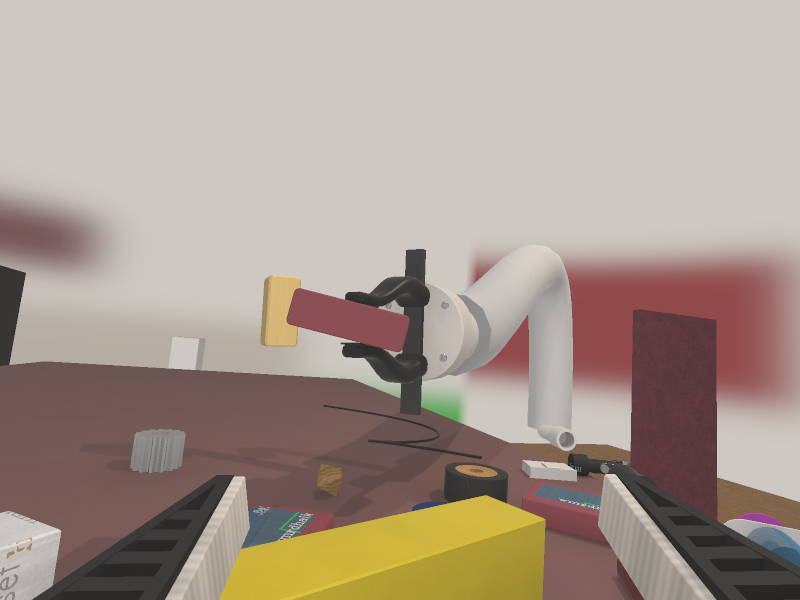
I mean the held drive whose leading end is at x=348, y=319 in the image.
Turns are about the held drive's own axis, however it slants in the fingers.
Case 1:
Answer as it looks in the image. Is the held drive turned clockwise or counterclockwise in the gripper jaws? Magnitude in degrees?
Clockwise, 12 degrees

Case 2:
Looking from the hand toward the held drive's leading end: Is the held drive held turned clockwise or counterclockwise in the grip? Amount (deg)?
Counterclockwise, 12 degrees
